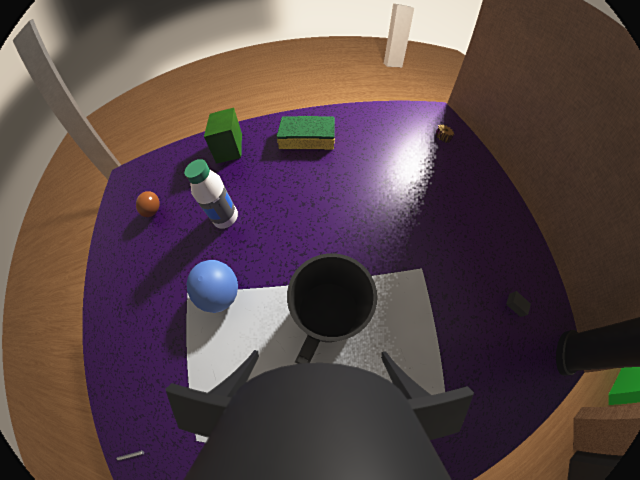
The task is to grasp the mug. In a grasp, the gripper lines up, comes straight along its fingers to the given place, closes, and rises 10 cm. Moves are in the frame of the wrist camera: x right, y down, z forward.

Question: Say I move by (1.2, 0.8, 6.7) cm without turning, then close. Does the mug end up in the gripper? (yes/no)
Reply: no
